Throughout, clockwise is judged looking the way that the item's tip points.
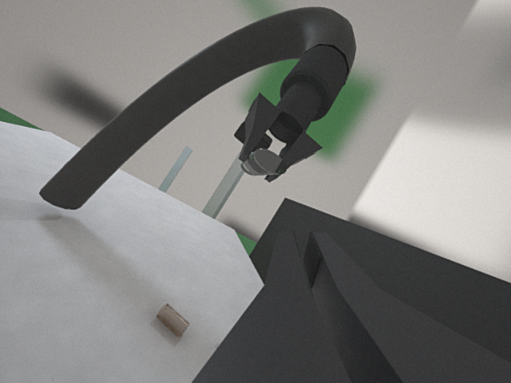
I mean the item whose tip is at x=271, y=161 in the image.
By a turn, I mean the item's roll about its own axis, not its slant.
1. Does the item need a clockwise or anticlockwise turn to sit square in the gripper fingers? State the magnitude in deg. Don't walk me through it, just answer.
Anticlockwise, 4°
